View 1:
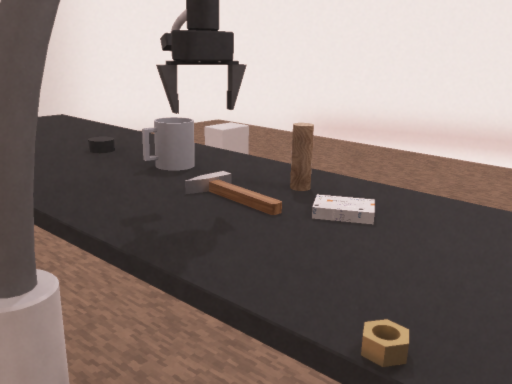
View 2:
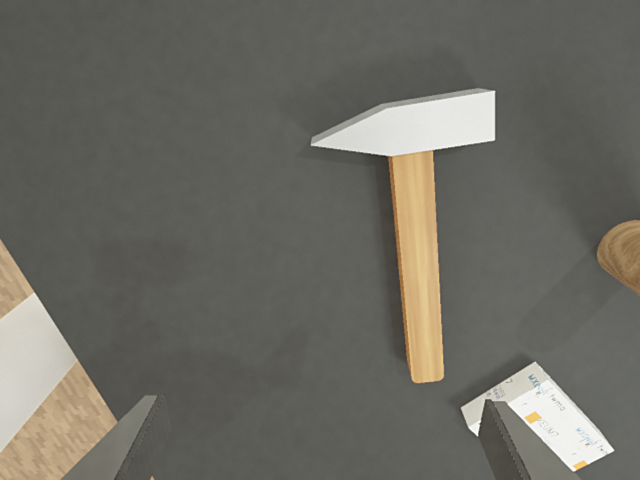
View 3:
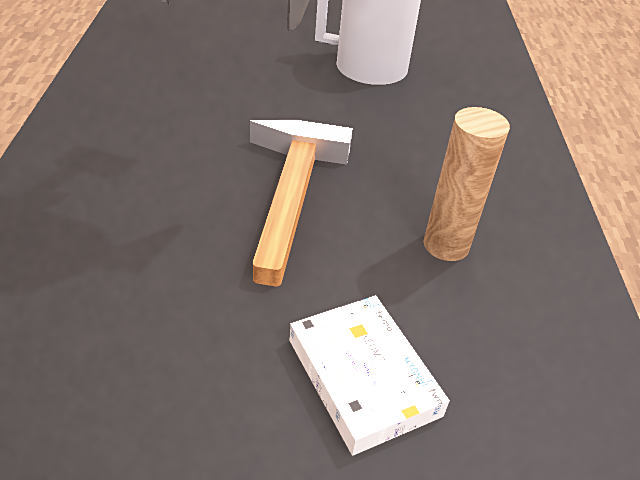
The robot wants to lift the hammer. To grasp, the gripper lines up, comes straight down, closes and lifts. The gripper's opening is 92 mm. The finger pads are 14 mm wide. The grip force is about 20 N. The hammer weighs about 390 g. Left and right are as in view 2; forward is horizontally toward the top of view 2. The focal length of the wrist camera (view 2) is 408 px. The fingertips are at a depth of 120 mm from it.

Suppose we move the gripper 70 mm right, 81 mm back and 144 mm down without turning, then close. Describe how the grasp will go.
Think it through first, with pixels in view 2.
Open fingertips: [359, 337] and [492, 339]
Their height above the table: 8 mm
Way in: clear.
The fingers overlap it by 10 mm from their tips.
Width at the pads: 24 mm
Once gripped, the pads press on it about 10° from head-on.
Weight: about 390 g
Center of mass: [414, 142], 137 mm horizontally from the middle of where it's gripped
That's more twist than the pads can resist.
Answer: It swings in the fingers, since they grip too far from its center of mass.
